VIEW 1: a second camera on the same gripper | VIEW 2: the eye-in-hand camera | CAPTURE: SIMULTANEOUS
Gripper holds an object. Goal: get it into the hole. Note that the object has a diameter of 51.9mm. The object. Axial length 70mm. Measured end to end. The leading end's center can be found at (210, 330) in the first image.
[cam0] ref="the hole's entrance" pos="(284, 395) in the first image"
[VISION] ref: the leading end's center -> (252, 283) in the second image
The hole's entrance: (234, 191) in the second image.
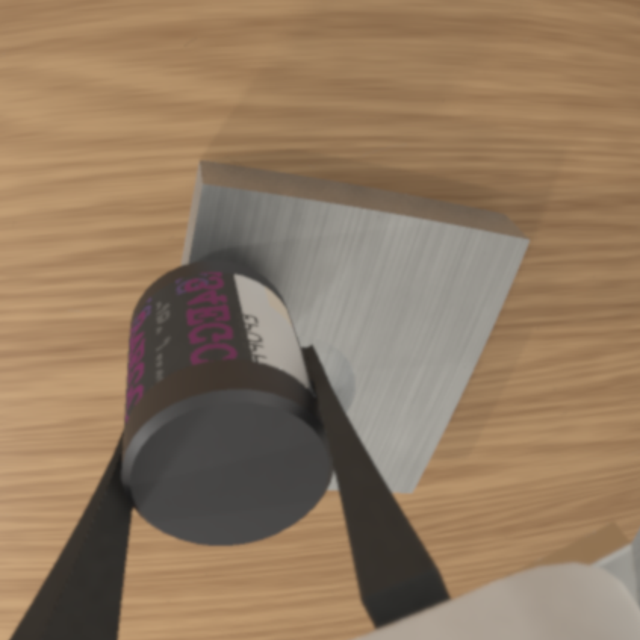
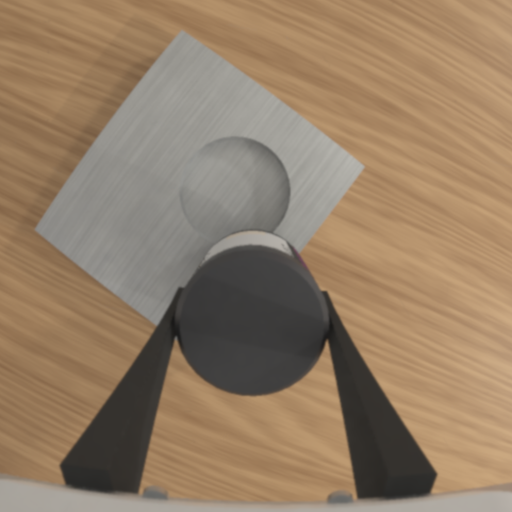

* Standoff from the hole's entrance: 6.6 mm
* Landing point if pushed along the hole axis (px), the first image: (208, 318)
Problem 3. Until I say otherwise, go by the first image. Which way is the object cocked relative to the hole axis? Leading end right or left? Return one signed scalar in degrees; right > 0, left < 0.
-1
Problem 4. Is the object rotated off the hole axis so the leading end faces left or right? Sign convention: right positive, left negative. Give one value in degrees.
-1
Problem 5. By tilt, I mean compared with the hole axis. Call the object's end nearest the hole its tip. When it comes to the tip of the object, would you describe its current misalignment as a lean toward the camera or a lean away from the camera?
Away
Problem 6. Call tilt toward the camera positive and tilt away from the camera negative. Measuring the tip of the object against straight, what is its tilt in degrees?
-3°
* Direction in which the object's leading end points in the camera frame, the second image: [0.01, -0.13, 0.99]
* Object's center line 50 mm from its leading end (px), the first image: (223, 428)
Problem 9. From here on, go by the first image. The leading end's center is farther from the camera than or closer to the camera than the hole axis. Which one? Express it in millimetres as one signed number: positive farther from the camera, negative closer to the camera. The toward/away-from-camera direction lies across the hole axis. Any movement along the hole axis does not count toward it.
-38.7
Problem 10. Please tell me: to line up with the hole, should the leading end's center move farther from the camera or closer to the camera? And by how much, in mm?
Farther, 38.7 mm
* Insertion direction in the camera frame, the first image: [-0.07, -0.56, 0.83]
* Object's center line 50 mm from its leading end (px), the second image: (252, 311)
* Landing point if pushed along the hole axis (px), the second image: (252, 280)
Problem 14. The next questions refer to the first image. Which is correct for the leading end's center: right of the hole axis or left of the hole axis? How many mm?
Left, 21.3 mm
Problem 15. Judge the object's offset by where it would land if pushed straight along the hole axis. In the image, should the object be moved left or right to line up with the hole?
Right
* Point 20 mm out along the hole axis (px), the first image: (292, 432)
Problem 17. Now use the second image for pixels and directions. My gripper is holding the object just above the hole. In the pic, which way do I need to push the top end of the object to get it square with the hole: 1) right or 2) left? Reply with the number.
1
